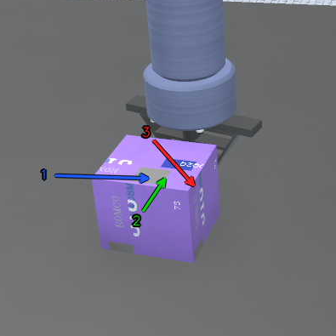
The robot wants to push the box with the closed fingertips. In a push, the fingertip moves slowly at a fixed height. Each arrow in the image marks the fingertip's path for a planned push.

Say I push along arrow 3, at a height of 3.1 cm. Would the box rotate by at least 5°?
Yes.
